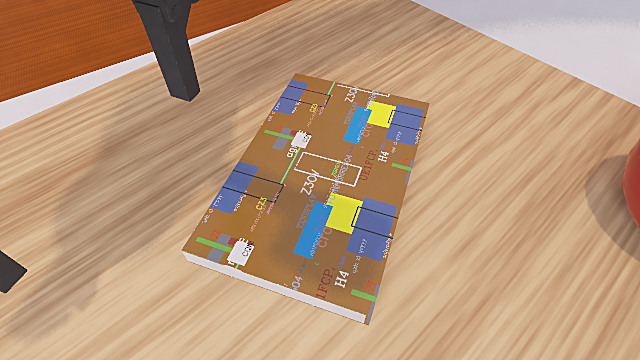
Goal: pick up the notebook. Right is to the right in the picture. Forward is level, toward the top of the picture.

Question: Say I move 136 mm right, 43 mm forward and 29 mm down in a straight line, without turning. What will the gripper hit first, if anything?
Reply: Nothing
